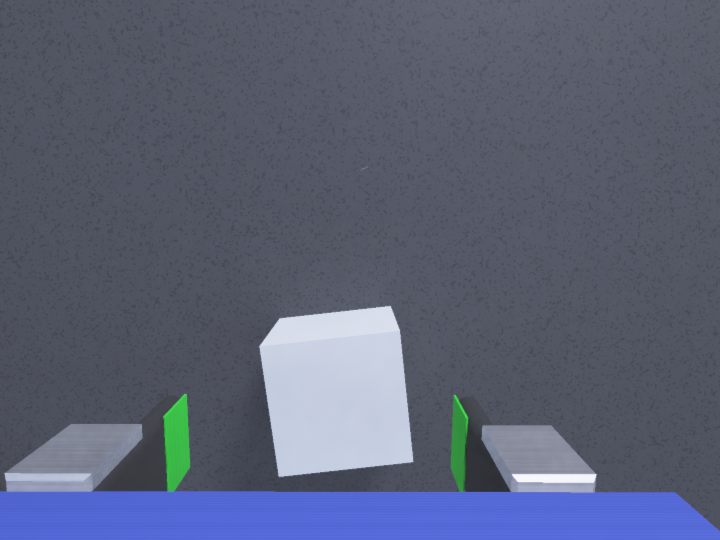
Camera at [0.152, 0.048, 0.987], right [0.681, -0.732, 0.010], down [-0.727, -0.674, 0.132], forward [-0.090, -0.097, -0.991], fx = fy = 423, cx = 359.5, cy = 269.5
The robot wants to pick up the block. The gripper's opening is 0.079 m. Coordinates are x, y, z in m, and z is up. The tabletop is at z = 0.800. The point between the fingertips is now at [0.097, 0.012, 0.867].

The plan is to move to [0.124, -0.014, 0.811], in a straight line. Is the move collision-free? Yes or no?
No

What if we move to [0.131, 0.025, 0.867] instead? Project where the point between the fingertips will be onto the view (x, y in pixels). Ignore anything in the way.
[366, 321]

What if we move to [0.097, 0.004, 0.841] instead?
[343, 408]
